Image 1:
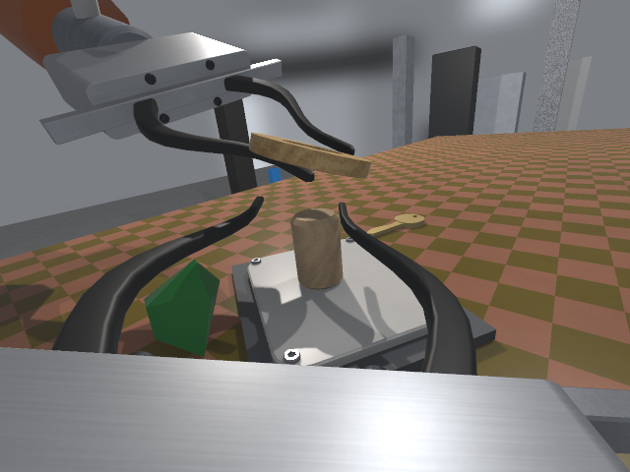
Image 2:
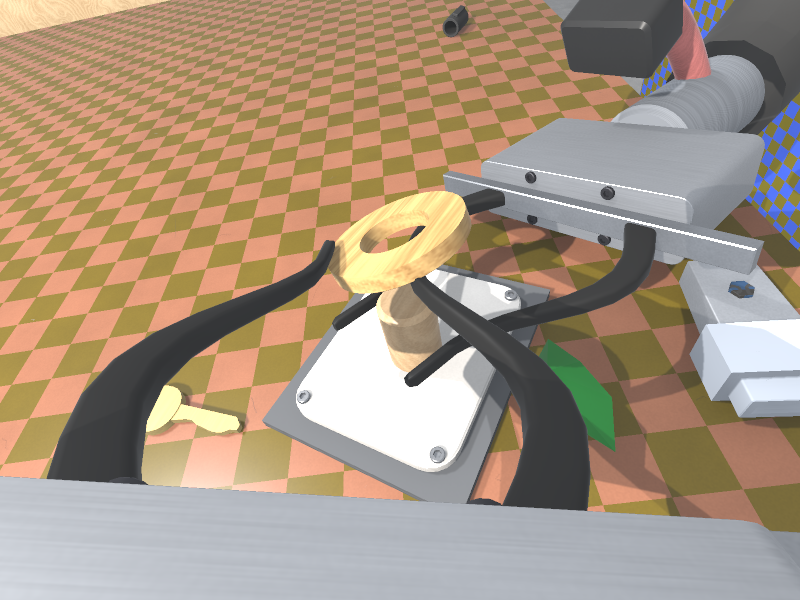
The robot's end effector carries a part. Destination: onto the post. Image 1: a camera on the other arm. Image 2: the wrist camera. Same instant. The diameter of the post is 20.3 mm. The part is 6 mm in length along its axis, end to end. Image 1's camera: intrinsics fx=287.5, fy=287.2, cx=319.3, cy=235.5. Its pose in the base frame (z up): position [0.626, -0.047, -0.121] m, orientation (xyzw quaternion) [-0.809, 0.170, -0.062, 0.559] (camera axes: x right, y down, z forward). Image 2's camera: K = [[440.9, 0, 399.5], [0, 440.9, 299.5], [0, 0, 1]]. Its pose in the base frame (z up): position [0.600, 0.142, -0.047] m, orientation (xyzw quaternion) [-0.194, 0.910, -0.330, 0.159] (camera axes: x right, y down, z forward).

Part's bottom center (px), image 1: (309, 162)
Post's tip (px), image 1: (314, 214)
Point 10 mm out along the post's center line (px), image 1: (311, 190)
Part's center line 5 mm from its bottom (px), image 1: (312, 149)
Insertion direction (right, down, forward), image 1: [0.09, 0.93, 0.37]
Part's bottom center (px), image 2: (401, 246)
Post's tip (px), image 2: (404, 299)
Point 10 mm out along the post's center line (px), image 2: (399, 279)
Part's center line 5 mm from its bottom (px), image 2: (394, 233)
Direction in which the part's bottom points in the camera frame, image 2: [0.39, 0.75, 0.53]
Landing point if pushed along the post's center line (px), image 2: (411, 293)
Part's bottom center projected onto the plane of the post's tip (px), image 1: (314, 216)
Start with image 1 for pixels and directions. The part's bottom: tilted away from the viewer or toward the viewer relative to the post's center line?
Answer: Toward
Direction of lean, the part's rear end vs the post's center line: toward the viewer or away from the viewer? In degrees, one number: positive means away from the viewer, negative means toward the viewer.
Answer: 2
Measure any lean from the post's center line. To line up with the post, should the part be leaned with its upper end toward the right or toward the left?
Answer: Its upper end should be leaned toward the left.
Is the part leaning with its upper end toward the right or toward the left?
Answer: Its upper end is leaning toward the right.
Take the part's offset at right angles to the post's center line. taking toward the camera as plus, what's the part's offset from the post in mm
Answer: +3 mm
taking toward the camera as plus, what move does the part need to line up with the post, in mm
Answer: -3 mm
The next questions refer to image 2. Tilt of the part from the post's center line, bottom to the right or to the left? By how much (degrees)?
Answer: Right, 12 degrees
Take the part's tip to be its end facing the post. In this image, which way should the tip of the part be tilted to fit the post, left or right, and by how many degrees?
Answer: Left, 12 degrees
